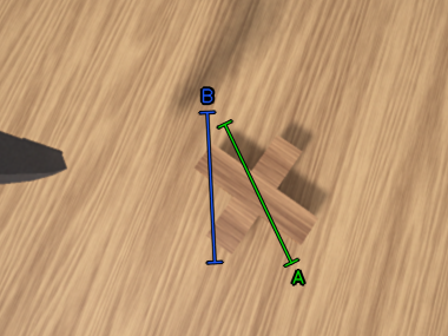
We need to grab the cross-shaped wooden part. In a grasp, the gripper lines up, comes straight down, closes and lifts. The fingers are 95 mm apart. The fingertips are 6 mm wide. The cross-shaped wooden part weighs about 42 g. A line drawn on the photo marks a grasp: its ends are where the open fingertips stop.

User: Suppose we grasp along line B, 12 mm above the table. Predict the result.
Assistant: It slips out as the fingers close.
